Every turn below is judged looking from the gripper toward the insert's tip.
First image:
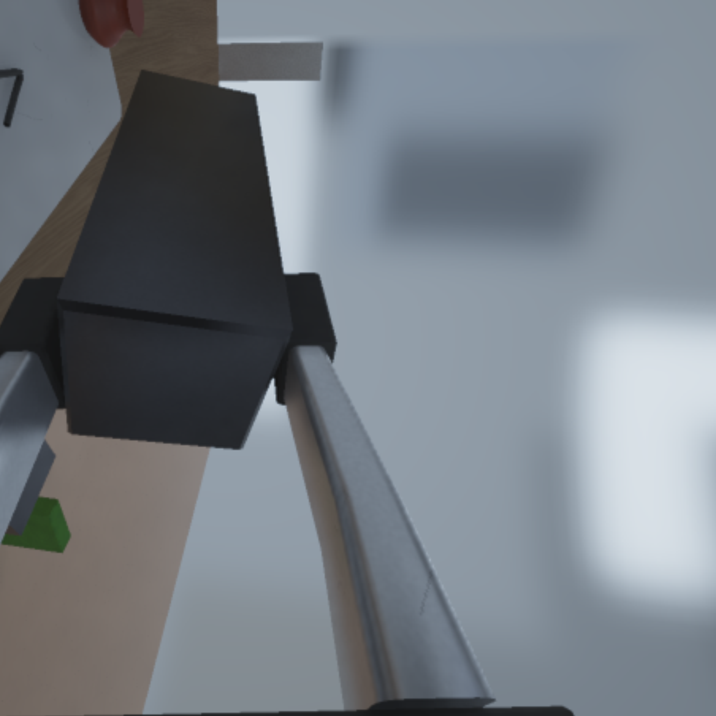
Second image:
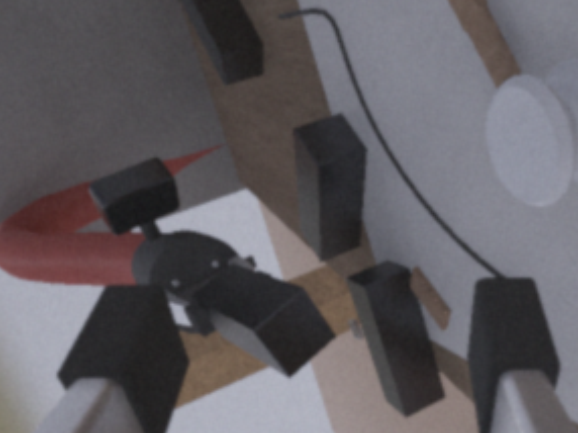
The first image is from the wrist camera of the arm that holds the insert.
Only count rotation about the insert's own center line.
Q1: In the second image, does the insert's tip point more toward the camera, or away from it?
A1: toward

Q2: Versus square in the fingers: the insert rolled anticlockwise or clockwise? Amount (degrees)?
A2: clockwise, 12 deg

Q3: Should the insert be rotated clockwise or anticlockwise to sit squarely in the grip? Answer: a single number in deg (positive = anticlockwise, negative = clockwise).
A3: 12
